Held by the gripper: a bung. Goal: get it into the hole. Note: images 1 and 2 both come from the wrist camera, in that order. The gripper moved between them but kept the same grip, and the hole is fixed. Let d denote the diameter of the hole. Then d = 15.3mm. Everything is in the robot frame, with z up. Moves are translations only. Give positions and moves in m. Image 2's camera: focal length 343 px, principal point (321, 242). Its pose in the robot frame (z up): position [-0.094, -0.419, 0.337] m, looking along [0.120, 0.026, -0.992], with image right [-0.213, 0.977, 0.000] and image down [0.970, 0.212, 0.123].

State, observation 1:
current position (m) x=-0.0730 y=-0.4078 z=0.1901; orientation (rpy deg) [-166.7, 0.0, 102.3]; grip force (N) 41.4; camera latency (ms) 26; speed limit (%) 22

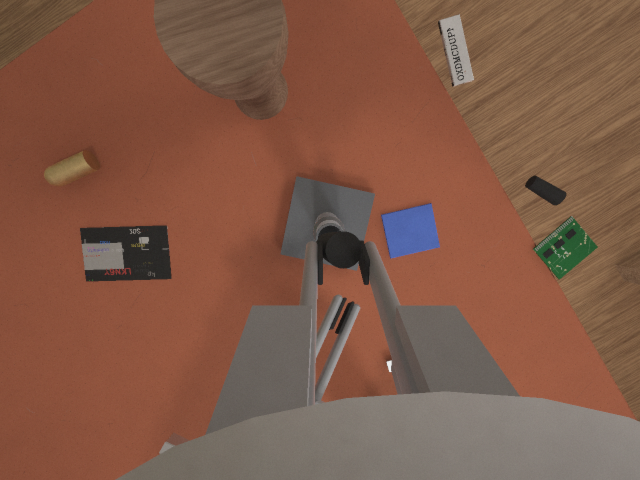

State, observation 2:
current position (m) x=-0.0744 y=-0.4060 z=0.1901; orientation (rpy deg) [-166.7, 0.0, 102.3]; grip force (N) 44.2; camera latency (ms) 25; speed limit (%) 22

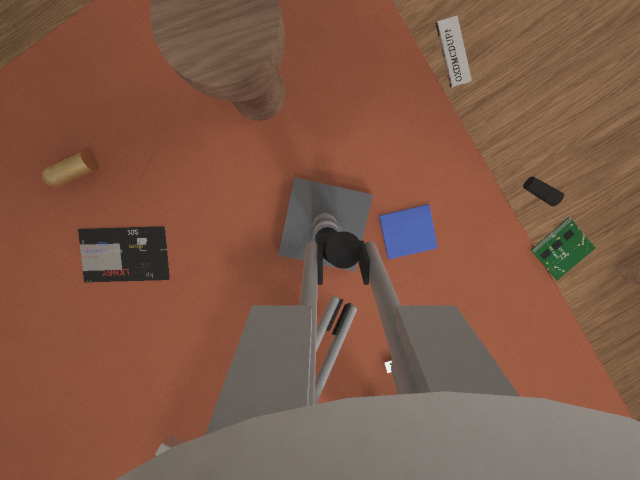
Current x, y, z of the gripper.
x=-0.0744 y=-0.4060 z=0.1901
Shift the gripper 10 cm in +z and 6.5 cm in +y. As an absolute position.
x=-0.0744 y=-0.3410 z=0.2901
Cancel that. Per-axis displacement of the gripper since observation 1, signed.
x=-0.0014 y=0.0018 z=0.0000
